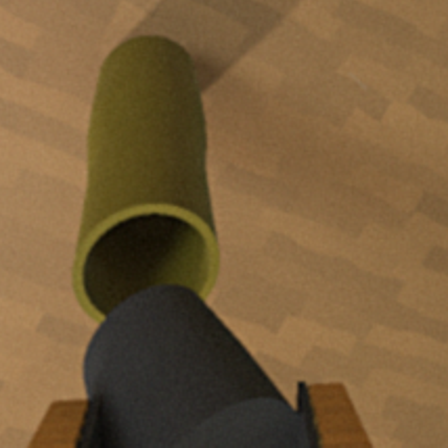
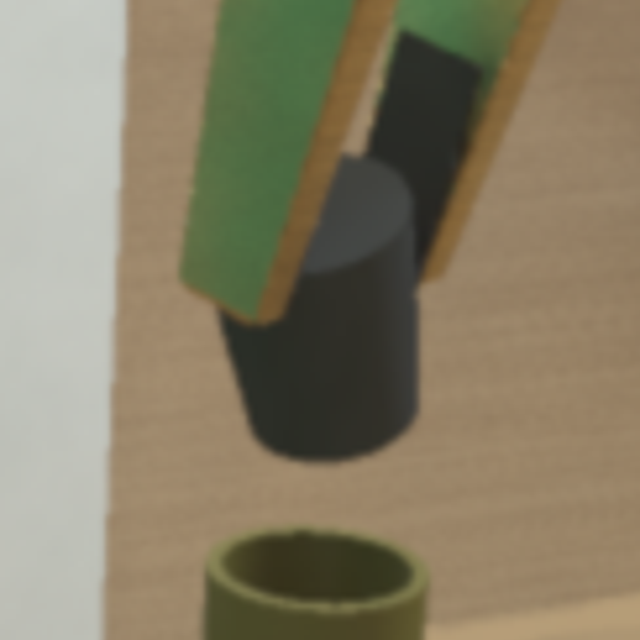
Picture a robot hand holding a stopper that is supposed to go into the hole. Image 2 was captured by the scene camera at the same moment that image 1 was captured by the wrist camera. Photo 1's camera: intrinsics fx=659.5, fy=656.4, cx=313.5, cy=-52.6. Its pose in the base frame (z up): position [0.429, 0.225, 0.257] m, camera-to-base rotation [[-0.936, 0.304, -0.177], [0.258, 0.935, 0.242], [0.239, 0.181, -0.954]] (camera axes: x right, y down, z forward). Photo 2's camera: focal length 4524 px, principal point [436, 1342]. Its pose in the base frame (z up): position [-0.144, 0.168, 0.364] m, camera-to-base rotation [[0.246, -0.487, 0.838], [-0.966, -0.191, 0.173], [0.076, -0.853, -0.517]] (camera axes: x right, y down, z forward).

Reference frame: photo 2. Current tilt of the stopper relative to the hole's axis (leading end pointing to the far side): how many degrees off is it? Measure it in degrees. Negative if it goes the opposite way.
16
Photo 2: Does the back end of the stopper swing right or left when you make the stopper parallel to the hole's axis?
right
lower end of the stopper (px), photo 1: [148, 344]
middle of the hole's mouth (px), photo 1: [147, 269]
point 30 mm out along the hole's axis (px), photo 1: [147, 374]
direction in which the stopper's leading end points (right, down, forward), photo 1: [-0.54, -0.18, 0.82]
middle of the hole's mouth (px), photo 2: [318, 567]
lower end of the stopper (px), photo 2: [334, 411]
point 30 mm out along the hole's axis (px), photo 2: [331, 369]
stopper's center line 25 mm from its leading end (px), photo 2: [311, 263]
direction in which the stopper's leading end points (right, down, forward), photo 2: [0.11, 0.67, 0.73]
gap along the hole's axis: 24 mm
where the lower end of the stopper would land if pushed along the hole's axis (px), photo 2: [323, 569]
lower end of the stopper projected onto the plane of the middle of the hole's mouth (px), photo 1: [148, 265]
